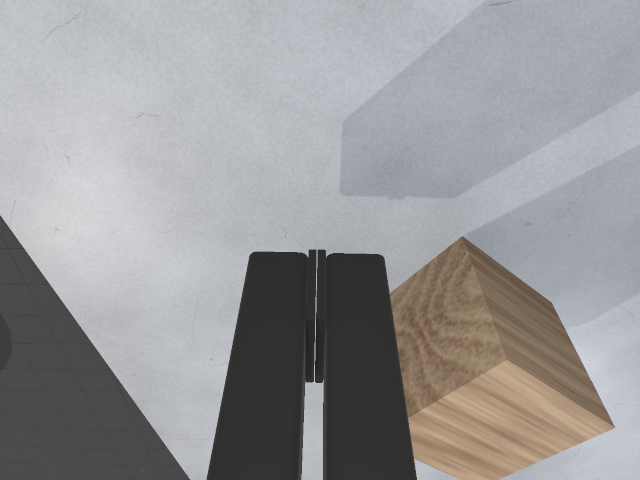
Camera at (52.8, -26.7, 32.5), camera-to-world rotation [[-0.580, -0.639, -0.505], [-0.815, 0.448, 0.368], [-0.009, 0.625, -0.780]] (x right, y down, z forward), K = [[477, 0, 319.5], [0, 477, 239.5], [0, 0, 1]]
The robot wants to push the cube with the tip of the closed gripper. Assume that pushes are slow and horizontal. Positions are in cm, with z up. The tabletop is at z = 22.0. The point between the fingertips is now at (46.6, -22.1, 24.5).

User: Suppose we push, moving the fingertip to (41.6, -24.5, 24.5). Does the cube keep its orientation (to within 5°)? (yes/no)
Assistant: no
